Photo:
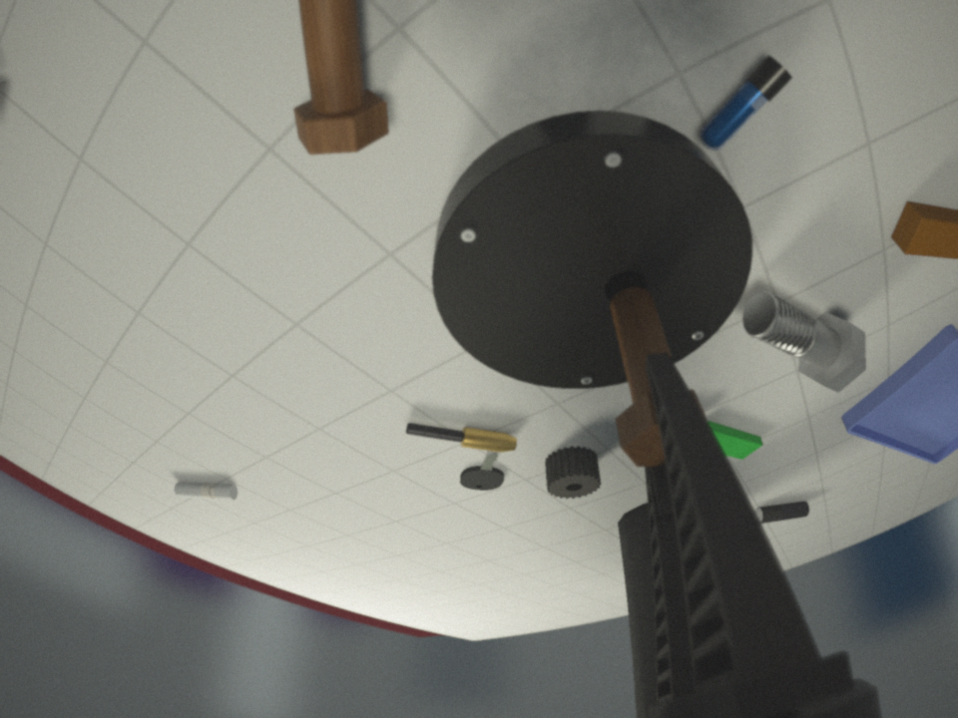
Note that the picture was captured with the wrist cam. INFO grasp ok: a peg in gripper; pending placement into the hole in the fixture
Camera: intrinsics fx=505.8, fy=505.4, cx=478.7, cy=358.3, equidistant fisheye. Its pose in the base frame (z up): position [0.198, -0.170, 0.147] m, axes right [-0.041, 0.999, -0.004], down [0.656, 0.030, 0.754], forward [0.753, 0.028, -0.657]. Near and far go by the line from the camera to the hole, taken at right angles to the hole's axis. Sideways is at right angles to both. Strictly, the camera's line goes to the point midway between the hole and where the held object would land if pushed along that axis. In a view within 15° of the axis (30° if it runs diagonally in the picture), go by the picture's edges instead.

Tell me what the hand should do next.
Shift the peg 3.8 mm to the near side. Then guide it straight in.
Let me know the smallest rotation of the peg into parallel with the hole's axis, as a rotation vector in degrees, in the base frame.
[0, -1, 0]
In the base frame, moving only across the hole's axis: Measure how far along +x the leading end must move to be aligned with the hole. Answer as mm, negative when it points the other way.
-3.2
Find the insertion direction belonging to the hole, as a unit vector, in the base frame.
[0.00, 0.00, -1.00]
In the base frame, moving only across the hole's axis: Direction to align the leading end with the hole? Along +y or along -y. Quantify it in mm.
2.0 mm -y
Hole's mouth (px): (626, 288)
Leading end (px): (631, 303)
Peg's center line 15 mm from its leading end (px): (640, 335)
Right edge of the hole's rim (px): (647, 281)
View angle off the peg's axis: 46°
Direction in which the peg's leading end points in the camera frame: [0.01, -0.76, 0.65]
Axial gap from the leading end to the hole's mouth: 4.1 mm
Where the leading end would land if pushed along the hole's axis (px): (629, 295)
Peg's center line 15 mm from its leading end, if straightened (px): (641, 335)
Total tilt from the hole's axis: 1°
